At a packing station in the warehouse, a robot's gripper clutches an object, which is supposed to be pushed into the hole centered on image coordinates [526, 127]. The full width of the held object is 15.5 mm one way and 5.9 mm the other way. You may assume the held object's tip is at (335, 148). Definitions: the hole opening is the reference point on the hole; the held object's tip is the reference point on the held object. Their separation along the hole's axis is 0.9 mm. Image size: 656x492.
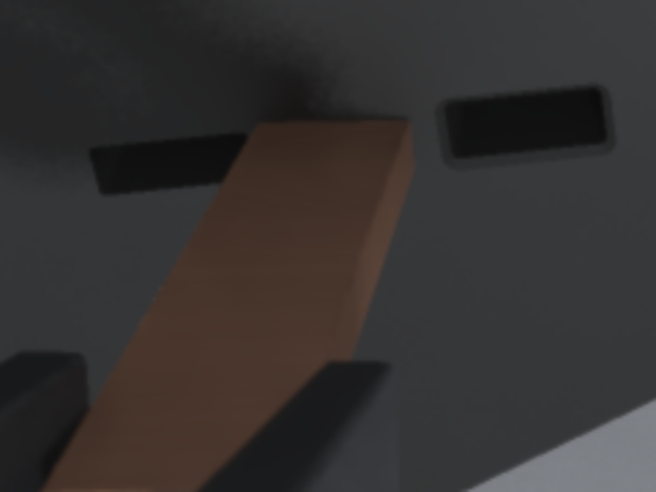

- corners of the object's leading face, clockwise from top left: (256, 122), (410, 120), (414, 173), (261, 176)
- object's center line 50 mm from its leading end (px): (239, 359)
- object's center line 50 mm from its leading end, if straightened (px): (276, 429)
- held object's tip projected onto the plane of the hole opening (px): (336, 144)
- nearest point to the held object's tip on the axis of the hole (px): (526, 131)
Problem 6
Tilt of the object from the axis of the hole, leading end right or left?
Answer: right
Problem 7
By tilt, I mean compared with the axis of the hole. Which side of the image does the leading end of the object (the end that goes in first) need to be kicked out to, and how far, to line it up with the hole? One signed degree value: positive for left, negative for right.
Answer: 4°
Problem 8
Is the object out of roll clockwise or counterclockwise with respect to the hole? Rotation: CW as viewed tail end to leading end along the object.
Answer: clockwise
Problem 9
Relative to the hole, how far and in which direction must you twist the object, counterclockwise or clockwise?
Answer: Twist it 4° counterclockwise.
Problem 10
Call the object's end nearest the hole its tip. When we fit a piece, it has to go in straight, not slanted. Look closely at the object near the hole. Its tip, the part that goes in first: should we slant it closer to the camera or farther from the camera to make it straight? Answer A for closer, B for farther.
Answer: A
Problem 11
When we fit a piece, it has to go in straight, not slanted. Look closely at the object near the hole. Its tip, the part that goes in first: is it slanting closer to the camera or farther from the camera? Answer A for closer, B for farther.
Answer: B
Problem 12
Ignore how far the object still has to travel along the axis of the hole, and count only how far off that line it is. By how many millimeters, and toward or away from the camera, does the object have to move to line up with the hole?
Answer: 5 mm toward the camera.
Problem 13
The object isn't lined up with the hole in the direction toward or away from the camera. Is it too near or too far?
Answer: Too far
